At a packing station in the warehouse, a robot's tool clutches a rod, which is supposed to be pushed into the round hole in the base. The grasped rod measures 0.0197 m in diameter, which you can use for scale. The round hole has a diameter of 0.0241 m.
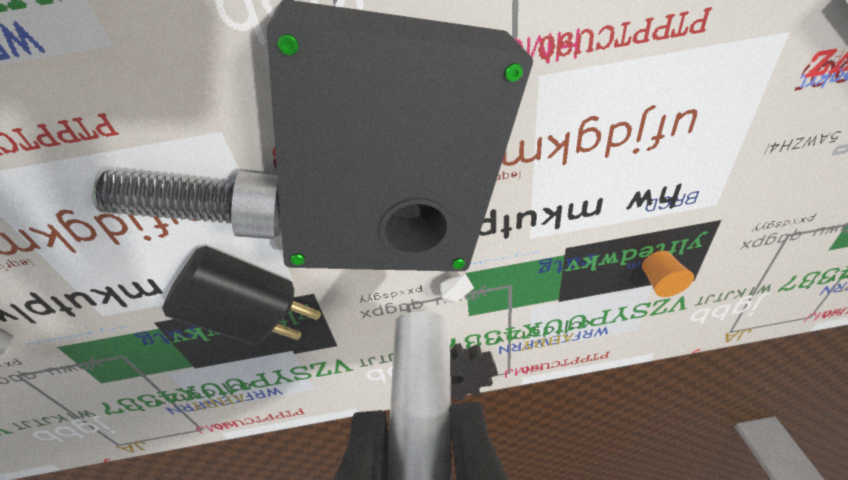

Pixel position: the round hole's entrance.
(416, 229)

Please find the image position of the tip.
(421, 322)

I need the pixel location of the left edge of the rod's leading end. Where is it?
(395, 322)

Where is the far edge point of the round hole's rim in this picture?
(419, 252)

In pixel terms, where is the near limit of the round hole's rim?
(412, 204)

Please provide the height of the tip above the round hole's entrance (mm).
29.2 mm

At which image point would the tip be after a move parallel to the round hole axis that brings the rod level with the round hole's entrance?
(413, 266)

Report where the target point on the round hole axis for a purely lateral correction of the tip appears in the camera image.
(426, 285)

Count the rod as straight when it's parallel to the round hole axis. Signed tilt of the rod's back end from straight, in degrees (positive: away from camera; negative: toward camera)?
+15°

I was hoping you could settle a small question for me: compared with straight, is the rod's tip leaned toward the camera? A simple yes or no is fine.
Yes

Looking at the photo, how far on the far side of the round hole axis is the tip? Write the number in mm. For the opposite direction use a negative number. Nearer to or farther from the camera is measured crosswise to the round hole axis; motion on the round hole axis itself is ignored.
19.3

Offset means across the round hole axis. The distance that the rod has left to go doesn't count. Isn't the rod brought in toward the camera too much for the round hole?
No

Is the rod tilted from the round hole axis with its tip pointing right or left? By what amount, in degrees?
right, 9°
